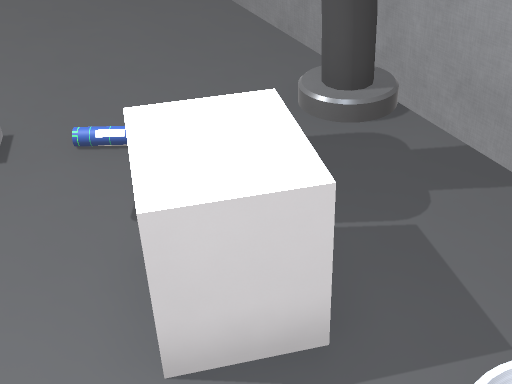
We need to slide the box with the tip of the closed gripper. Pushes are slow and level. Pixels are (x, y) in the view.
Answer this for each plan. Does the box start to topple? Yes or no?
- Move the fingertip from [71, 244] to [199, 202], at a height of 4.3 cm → No
